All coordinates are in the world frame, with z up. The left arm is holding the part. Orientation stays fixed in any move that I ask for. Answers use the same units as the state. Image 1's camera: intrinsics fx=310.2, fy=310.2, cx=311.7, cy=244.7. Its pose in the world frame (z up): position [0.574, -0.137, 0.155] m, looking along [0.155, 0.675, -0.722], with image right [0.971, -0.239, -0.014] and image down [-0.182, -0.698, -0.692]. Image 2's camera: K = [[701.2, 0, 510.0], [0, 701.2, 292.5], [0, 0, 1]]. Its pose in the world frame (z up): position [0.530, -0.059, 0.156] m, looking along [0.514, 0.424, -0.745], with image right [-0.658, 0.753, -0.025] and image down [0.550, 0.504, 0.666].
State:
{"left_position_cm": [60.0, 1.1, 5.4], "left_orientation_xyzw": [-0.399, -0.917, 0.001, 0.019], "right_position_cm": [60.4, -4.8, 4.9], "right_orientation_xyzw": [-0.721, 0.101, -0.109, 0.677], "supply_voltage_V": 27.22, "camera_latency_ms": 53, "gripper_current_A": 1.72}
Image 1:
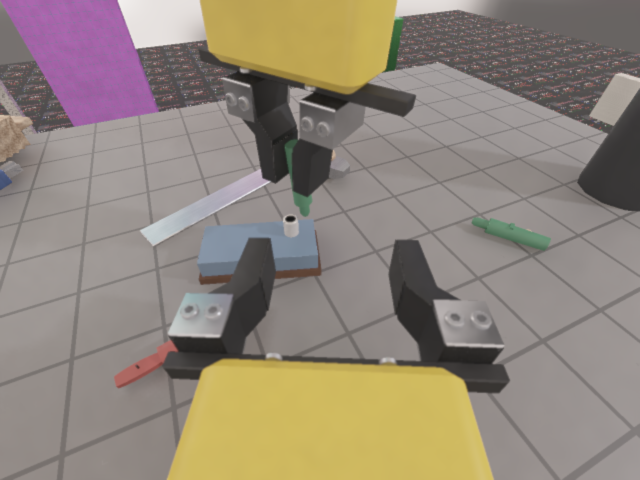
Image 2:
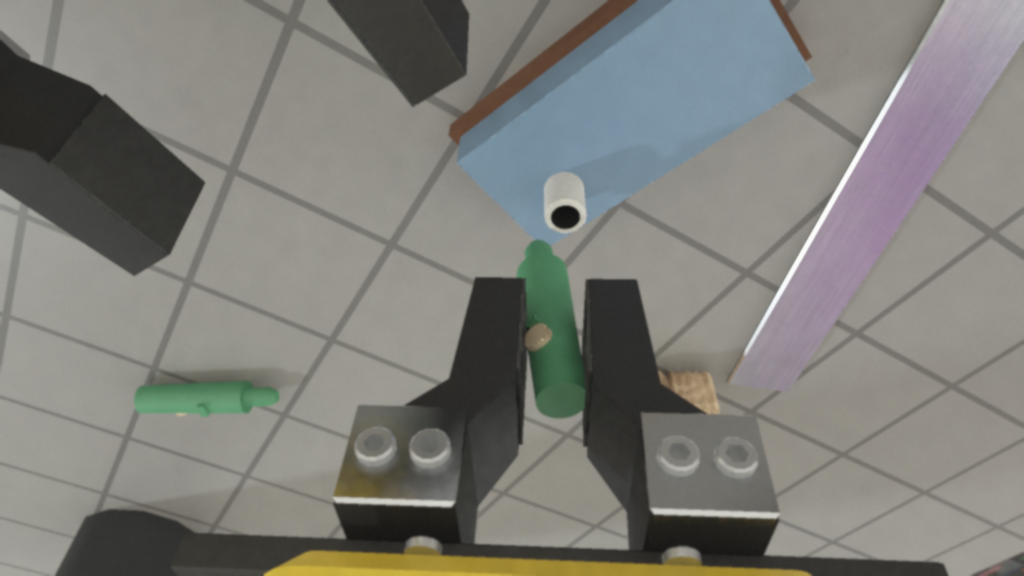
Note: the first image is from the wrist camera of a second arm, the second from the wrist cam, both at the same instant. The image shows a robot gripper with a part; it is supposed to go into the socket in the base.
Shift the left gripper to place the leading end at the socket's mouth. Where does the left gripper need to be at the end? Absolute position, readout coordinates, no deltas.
[59.0, 1.1, 5.3]
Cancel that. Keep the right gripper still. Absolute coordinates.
[60.4, -4.8, 4.9]
